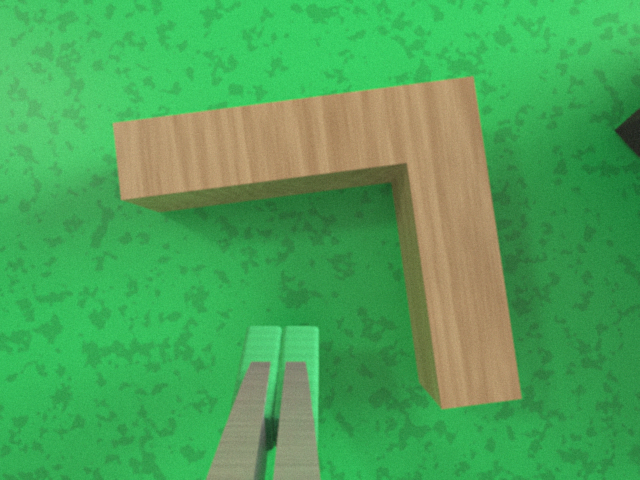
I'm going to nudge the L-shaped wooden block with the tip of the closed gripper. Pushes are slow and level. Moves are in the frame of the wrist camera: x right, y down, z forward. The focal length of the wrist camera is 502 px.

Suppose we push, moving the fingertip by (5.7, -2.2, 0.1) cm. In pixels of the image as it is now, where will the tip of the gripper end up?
(504, 255)

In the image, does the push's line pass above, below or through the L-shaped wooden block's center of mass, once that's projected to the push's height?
Below it

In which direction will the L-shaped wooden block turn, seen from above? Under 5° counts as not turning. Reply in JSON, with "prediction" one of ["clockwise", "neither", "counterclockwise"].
{"prediction": "counterclockwise"}
